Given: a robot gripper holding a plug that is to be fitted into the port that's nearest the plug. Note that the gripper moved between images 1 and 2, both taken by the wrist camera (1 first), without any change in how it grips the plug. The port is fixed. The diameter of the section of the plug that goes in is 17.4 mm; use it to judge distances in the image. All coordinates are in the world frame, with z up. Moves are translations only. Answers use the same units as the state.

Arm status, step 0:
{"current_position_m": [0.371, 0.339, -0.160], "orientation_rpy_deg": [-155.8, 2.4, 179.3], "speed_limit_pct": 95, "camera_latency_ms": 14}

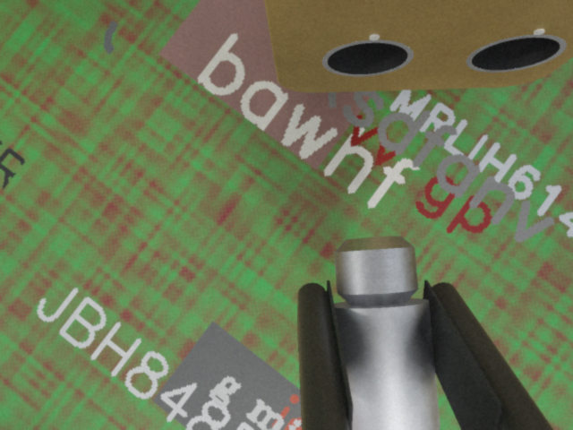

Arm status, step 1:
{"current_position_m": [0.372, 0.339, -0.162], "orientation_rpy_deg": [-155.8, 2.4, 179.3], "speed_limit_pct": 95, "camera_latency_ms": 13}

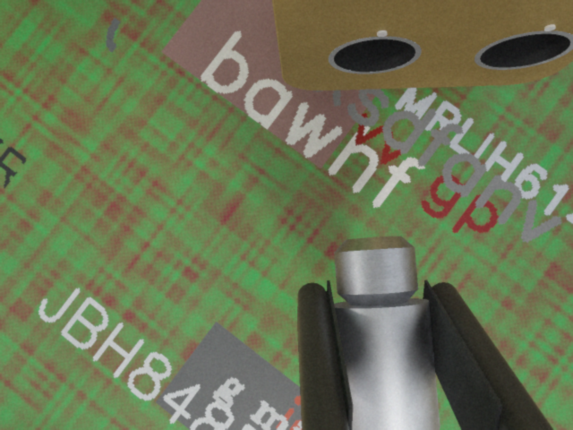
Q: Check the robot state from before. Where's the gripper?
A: [0.372, 0.339, -0.162]
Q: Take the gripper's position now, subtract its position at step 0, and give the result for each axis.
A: [0.001, 0.000, -0.002]
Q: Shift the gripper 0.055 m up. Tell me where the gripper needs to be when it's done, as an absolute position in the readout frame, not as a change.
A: [0.372, 0.339, -0.107]
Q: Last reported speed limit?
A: 95%
